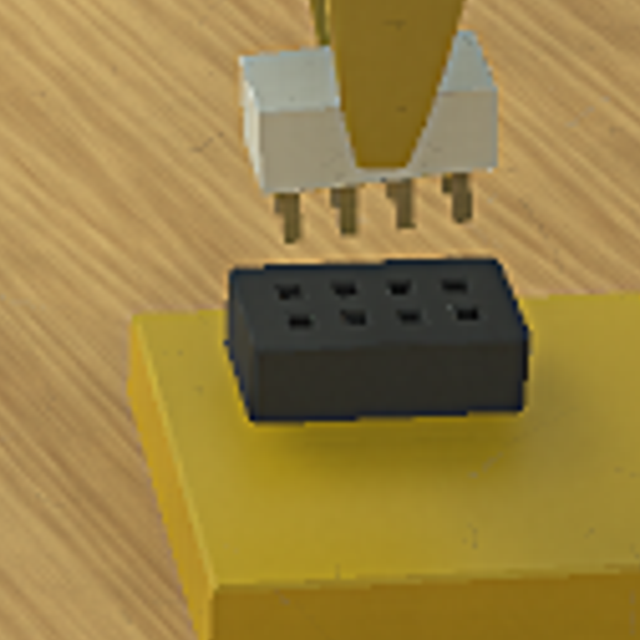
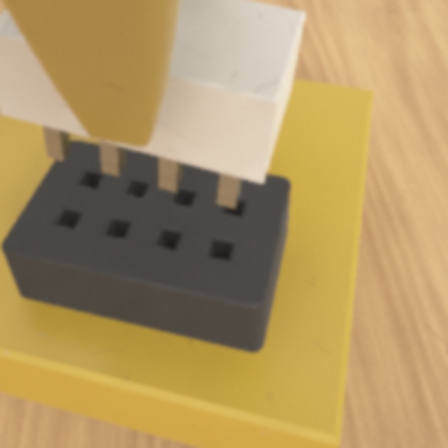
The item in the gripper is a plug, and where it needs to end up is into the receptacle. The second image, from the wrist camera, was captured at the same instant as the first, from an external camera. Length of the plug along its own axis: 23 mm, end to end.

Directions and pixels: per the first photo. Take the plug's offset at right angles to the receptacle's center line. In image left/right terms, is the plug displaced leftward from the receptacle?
Yes
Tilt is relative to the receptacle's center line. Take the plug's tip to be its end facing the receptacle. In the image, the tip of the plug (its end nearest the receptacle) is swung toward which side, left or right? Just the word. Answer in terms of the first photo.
right
